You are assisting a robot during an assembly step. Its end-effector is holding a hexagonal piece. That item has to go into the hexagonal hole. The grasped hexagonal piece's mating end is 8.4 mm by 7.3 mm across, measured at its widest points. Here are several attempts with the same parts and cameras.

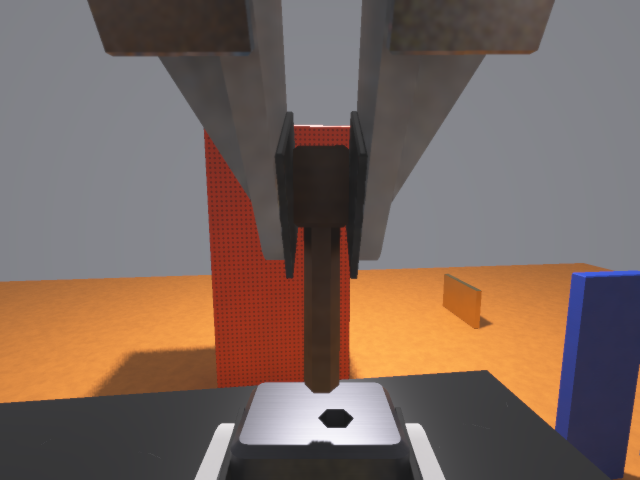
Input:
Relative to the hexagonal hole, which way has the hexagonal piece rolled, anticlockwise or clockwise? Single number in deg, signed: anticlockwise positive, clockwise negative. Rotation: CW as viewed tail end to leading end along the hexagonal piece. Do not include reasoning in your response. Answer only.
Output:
-3

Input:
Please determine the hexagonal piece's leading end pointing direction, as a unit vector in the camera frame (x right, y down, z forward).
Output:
[0.00, 1.00, 0.08]

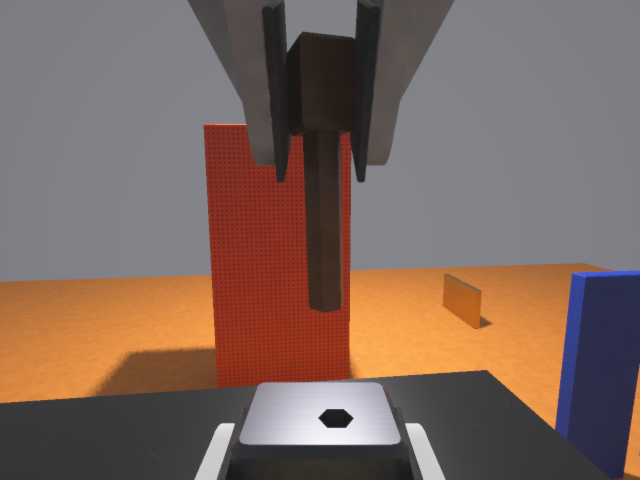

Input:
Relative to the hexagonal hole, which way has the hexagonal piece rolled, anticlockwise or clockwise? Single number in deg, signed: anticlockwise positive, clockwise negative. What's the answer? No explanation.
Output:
+19

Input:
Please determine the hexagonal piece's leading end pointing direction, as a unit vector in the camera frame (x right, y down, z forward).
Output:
[0.03, 0.98, 0.17]

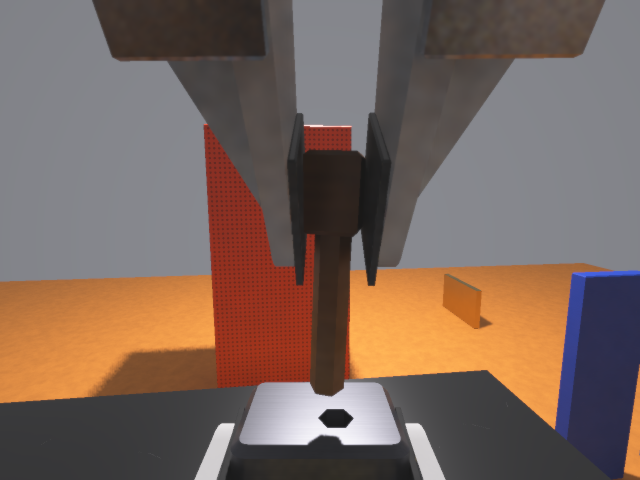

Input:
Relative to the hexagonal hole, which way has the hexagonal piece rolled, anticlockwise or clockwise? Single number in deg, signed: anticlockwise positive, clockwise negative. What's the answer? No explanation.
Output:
-12

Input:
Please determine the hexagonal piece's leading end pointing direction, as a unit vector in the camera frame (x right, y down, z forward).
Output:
[-0.04, 0.98, 0.18]

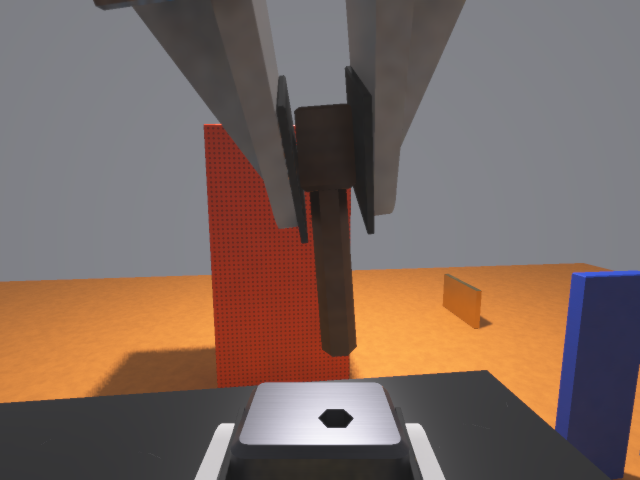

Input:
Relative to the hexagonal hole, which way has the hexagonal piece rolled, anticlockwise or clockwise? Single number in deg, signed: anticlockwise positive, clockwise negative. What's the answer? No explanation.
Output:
0

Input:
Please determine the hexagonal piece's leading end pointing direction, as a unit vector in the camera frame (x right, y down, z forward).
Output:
[0.08, 0.99, 0.12]

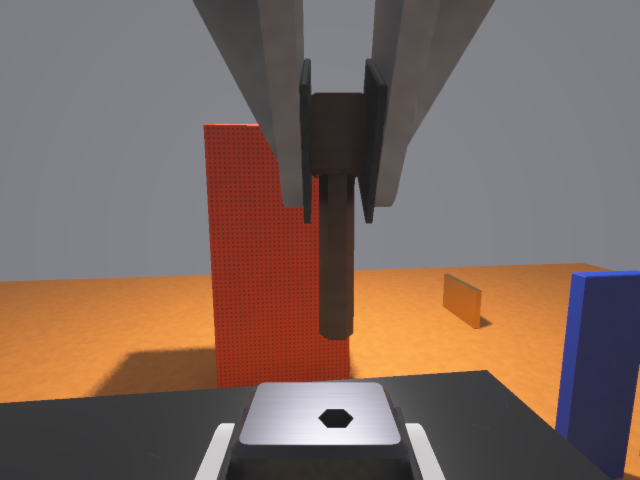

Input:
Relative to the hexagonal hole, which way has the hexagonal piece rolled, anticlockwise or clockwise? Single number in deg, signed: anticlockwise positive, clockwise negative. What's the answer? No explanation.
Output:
0

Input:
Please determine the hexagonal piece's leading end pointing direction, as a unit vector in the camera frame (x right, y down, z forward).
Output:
[0.00, 1.00, 0.08]
